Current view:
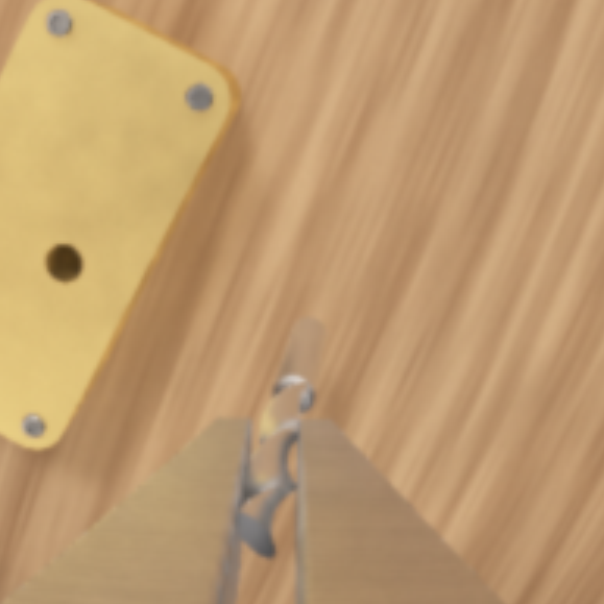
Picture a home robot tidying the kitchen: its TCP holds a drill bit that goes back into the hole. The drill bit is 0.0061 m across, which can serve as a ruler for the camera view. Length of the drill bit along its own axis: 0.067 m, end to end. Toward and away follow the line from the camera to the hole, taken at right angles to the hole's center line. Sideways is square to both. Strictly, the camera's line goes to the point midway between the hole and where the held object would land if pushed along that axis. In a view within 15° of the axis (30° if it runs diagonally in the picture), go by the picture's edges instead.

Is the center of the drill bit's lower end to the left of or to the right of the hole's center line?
right
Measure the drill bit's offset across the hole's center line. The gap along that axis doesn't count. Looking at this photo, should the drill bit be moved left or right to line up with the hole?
It should be moved left.
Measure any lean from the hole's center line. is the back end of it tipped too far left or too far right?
left
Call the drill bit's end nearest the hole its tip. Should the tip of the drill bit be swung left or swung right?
It should be swung left.
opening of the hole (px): (64, 263)
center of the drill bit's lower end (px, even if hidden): (309, 332)
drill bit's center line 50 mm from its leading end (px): (274, 462)
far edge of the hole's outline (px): (56, 280)
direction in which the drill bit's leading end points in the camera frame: [0.11, -0.15, 0.98]
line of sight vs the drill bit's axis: 18°
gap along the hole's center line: 1.8 mm
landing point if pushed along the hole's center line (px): (309, 329)
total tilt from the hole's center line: 5°
